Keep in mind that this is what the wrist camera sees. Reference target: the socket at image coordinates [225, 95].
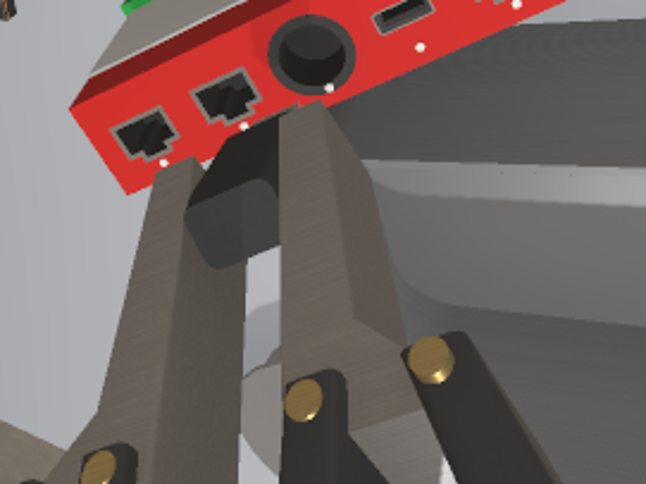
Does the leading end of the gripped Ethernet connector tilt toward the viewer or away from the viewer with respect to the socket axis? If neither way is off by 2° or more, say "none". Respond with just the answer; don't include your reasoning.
Away

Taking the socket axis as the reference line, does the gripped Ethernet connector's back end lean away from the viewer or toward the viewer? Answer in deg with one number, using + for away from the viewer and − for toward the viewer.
-9

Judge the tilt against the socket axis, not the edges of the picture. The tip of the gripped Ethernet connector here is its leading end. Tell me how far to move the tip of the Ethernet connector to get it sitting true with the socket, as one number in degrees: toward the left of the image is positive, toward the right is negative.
7°

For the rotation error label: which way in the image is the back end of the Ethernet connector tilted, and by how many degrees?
Left, 7°

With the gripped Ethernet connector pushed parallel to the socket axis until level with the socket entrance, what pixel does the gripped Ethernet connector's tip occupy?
[286, 104]

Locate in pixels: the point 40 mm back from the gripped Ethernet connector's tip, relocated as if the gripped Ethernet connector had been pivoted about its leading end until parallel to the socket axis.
[267, 243]
